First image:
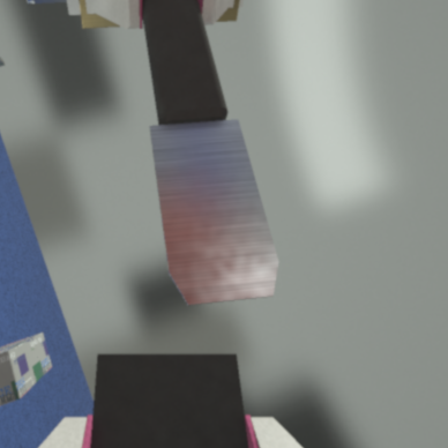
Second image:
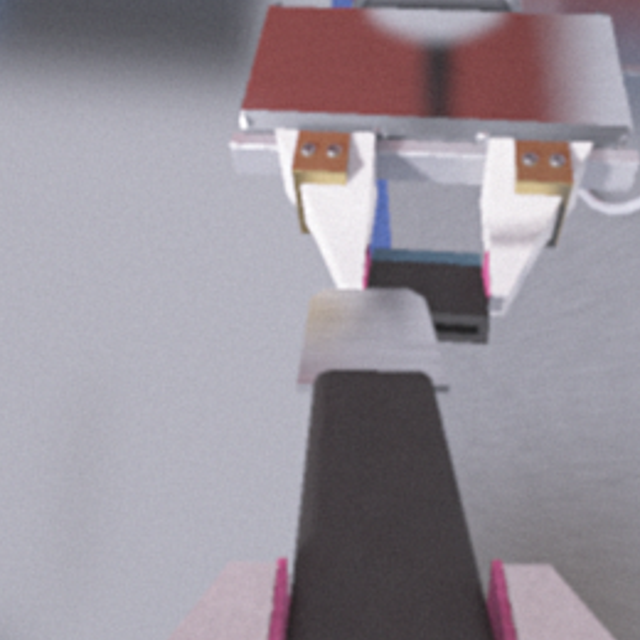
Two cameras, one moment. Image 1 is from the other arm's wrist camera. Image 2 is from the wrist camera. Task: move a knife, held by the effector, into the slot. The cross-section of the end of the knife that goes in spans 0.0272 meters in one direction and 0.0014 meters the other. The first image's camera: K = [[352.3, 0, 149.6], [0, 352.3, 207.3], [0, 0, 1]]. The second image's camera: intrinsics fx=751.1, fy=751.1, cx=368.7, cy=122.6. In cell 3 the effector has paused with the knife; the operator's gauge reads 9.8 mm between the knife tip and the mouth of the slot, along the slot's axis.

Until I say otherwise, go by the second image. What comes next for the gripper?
Swing the knife's back end 6° left and 7° to the far side, pivoting on its tip. Move the knife 15.7 mm right and 13.2 mm to the far side. Then push it straight in.
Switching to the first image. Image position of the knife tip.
(230, 300)
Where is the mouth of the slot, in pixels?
(166, 357)
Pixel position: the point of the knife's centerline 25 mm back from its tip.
(211, 206)
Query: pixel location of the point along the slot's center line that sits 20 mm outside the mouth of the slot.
(164, 282)
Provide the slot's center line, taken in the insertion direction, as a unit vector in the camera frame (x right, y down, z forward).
[0.00, 0.83, -0.56]
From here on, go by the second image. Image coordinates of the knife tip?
(366, 290)
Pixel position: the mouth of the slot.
(424, 326)
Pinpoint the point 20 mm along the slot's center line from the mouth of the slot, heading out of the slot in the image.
(423, 367)
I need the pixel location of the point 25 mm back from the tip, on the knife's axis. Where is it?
(369, 328)
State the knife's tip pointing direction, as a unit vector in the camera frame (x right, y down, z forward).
[-0.02, -0.11, 0.99]
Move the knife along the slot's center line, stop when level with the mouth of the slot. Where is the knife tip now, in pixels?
(369, 273)
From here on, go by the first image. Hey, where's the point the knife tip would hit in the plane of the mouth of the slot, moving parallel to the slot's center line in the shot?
(236, 343)
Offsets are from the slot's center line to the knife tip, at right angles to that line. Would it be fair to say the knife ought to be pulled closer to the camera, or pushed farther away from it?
pushed
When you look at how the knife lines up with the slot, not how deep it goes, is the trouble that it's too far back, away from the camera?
No
